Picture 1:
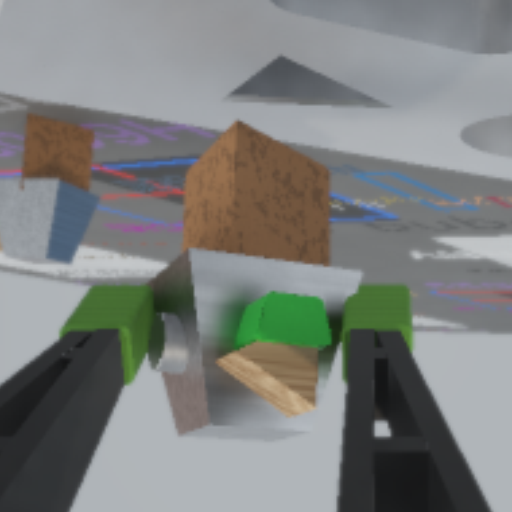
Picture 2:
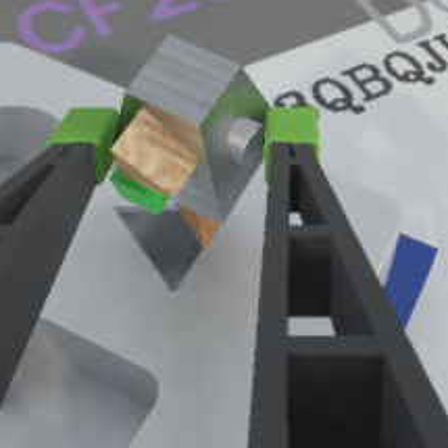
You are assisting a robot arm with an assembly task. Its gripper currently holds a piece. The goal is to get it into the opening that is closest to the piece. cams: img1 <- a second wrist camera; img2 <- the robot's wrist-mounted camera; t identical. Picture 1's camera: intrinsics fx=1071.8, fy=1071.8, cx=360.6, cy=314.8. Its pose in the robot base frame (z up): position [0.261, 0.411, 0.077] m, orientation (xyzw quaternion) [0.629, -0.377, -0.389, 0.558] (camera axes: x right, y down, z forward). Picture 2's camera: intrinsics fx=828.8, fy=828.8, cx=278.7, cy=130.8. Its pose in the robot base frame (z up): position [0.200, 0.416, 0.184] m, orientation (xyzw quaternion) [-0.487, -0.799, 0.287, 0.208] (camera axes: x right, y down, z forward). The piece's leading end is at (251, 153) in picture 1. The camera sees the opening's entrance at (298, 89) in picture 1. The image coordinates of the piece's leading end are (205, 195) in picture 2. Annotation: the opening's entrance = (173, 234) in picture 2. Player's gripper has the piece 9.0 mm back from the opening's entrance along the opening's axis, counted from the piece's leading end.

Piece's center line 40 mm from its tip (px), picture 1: (243, 417)
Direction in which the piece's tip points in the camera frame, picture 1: [0.00, -0.97, 0.23]
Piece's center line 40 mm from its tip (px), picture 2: (185, 86)
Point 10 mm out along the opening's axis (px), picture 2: (171, 207)
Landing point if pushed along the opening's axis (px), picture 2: (206, 220)
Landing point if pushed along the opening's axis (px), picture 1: (255, 94)
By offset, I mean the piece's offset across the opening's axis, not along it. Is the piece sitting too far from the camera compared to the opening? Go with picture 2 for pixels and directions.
Yes
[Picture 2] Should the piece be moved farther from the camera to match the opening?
No
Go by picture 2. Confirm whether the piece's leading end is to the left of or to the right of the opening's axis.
Right
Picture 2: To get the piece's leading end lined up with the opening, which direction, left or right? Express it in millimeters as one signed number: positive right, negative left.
-7.3
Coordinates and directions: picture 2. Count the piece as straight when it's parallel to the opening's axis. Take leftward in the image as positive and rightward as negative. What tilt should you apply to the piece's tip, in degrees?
4.9°
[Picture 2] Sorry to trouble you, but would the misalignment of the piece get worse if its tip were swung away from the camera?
Yes
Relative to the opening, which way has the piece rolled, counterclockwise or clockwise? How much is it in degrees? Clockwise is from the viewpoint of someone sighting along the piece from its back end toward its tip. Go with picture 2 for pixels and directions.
Clockwise, 1.9°
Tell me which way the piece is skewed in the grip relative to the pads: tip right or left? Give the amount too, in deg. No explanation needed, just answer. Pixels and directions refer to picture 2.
0.0°
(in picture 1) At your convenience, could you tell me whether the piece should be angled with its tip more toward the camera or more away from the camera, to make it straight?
Toward
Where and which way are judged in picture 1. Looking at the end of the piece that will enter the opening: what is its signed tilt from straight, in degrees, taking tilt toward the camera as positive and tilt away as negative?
-9.3°
